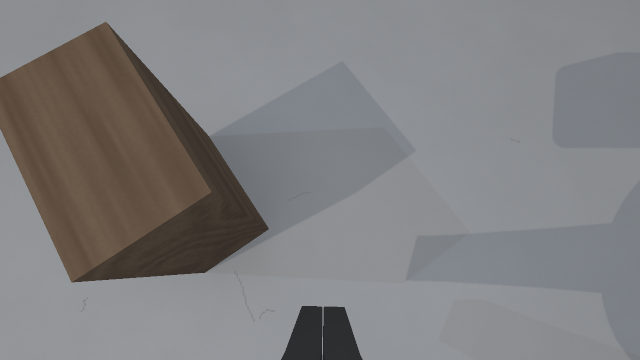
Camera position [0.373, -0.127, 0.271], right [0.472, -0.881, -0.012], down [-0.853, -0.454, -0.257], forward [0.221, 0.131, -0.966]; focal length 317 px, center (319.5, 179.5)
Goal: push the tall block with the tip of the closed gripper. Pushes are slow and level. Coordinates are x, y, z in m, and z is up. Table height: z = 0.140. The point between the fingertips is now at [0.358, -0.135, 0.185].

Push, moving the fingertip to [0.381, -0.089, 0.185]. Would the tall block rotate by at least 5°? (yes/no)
yes
